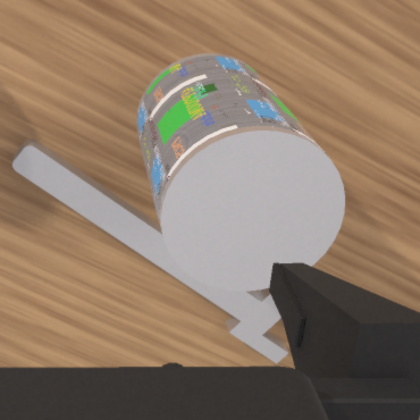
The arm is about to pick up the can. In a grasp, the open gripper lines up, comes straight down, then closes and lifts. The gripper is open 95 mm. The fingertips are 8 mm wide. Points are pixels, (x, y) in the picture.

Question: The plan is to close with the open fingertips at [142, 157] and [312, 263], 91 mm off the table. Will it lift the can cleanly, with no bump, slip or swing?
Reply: Yes.
